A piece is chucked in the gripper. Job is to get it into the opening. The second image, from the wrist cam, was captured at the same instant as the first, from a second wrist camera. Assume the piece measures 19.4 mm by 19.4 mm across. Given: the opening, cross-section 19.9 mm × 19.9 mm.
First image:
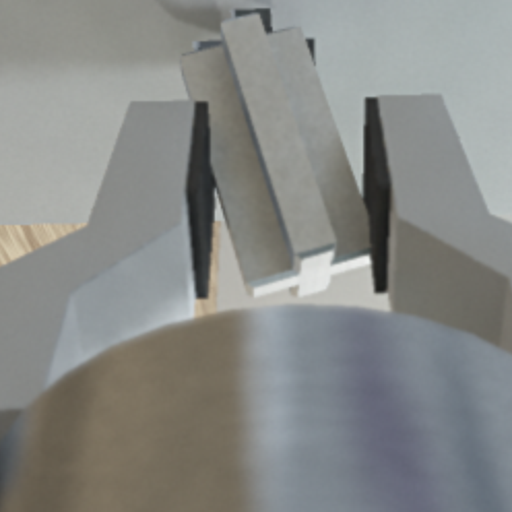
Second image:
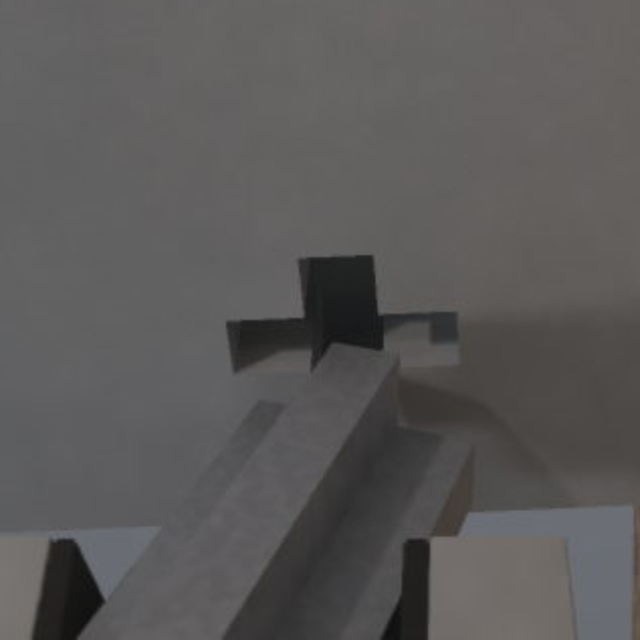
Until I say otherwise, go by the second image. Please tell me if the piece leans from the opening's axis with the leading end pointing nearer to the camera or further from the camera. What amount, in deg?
15 degrees further

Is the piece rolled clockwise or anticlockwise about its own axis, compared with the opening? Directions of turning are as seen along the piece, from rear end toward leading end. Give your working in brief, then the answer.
Across its leading end, its midline runs from x=271, y=426 to x=466, y=465
Matched to the opening, that would run from x=271, y=429 to x=466, y=462
So it's rolled about 2° clockwise
So: Clockwise

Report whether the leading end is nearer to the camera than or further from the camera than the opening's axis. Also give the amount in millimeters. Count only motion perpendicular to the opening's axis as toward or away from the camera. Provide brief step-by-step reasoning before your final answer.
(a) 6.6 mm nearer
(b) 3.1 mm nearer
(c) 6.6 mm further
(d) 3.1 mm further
The second image: leading end at x=367, y=445, opening at x=343, y=343
The first image: leading end at x=239, y=46, opening at x=254, y=53
Let g be the gap along the axis, d the offset away from the second image's camera, and s the offset to the right in the second image
s ≈ 2.4 mm
In the second image it looks 8.3 mm out along the axis: 0.71 g + 0.7 d - 0.01 s = 8.3
In the first image it looks -1.0 mm out along the axis: 0.71 g - 0.71 d = -1.0
Solving: g = 5.2 mm, d = 6.6 mm
So: c

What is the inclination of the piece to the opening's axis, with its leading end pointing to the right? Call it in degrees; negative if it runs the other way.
18
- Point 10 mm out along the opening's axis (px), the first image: x=252, y=98
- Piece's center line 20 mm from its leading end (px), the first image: x=276, y=158
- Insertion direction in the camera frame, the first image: [-0.01, -0.76, 0.65]
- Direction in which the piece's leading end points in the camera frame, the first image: [-0.30, -0.87, 0.39]
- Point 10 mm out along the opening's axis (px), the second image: x=338, y=435
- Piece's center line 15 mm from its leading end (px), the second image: x=301, y=554
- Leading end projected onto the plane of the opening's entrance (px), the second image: x=369, y=398
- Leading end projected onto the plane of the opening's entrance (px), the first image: x=240, y=23

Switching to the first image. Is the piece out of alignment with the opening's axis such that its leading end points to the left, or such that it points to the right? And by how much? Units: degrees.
18 degrees left

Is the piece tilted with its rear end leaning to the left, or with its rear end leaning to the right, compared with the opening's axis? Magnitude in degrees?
18 degrees right
